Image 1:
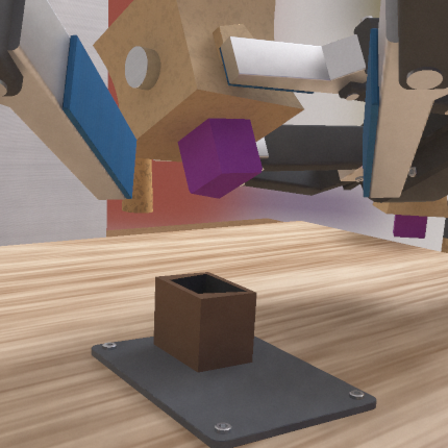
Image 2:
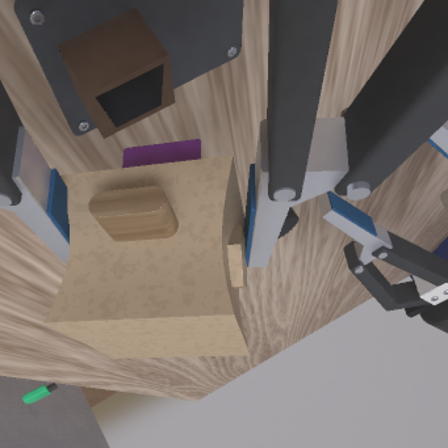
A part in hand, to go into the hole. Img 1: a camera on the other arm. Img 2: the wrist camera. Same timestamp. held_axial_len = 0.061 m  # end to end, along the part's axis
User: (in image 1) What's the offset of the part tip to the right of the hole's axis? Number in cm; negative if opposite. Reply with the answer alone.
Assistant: +0.5

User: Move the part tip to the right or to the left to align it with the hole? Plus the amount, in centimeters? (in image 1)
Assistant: 0.5 cm left

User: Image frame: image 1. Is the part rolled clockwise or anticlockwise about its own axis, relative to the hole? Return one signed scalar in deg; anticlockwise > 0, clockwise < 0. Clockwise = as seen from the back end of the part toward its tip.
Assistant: +8

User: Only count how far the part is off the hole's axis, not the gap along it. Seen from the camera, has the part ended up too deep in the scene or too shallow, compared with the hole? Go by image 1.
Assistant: Too deep

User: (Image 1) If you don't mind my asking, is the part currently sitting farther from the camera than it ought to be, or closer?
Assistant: farther

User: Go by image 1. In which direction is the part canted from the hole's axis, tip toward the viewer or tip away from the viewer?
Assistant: Toward

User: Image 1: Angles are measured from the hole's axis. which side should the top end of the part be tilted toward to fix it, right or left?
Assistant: right
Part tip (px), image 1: [223, 184]
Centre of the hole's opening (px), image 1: [205, 284]
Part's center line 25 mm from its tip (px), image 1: [206, 116]
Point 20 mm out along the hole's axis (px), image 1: [207, 225]
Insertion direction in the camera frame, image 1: [-0.08, 0.96, 0.26]
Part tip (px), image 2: [168, 158]
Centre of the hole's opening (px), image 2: [134, 99]
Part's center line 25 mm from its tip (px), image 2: [165, 228]
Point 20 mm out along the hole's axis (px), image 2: [160, 139]
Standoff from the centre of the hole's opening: 3.3 cm
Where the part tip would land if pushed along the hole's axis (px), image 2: [122, 86]
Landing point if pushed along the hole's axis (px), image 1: [218, 280]
